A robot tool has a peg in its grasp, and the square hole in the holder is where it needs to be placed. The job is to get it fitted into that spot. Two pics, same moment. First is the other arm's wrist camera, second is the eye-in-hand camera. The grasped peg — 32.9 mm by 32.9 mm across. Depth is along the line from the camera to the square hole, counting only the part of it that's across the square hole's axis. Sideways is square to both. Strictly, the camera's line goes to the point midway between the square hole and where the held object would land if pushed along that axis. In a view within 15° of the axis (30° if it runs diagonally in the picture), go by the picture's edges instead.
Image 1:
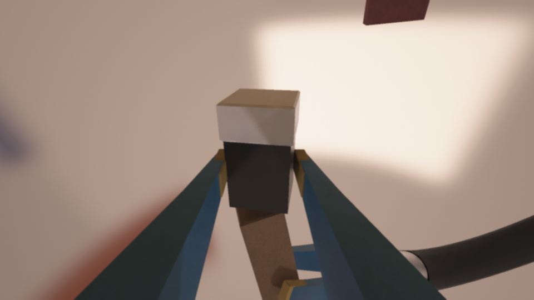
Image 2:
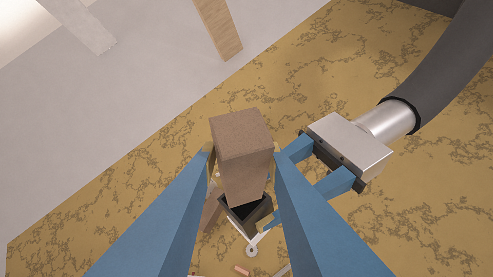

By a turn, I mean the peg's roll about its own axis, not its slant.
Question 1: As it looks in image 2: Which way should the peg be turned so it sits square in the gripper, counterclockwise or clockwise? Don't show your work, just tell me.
clockwise
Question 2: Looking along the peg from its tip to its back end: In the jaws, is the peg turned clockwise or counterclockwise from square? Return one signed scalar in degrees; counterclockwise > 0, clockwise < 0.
-18
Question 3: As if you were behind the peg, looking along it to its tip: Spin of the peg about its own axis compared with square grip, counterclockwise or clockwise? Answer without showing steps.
counterclockwise
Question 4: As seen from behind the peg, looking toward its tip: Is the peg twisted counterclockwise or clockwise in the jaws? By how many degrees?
counterclockwise, 18°
